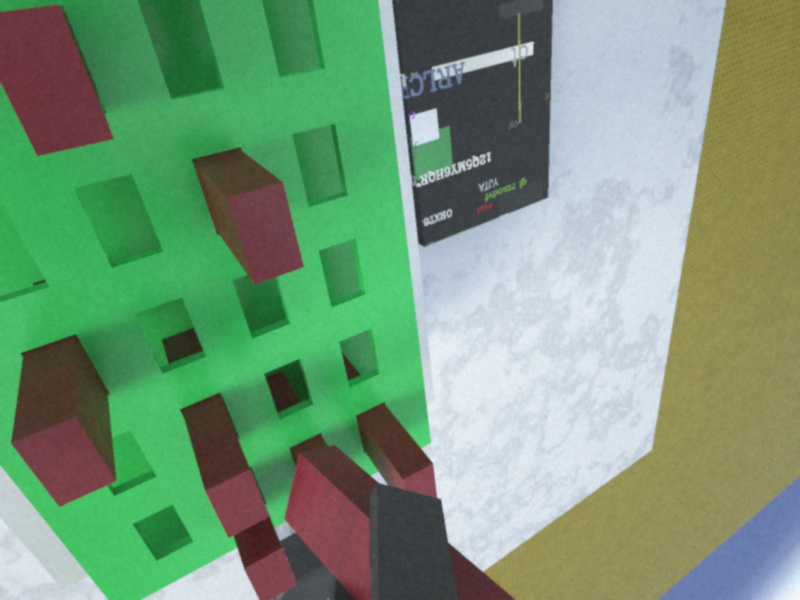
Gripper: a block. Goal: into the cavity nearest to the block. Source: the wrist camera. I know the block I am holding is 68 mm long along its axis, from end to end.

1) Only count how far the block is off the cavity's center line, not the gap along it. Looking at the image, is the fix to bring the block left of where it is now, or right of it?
The fix is to bring it right.

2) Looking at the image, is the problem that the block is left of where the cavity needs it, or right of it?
It's left of it.

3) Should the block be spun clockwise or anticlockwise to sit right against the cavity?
anticlockwise

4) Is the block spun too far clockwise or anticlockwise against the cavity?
clockwise

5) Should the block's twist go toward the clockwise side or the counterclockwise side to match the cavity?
counterclockwise

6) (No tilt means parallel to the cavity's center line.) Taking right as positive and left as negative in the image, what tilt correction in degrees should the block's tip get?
13°

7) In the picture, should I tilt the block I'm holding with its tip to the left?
No
